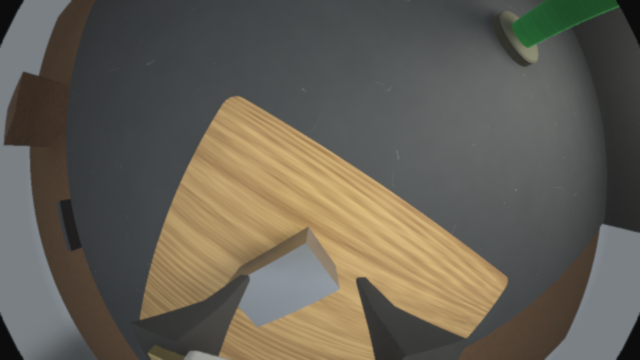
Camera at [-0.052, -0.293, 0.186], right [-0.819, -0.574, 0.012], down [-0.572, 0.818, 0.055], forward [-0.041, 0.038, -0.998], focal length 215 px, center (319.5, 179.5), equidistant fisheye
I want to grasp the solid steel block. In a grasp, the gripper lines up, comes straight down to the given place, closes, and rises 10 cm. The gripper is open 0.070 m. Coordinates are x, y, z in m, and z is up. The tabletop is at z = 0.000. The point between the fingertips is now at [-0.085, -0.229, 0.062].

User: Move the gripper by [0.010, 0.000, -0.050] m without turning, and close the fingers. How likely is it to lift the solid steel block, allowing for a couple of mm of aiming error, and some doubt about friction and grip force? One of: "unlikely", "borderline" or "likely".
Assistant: unlikely

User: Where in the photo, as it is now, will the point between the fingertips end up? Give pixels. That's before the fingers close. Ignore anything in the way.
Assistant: [295, 246]

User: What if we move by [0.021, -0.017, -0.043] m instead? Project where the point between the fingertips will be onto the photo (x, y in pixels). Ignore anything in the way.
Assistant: [295, 225]

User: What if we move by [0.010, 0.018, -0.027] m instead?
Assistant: [280, 272]

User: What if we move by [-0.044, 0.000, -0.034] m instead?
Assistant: [349, 285]
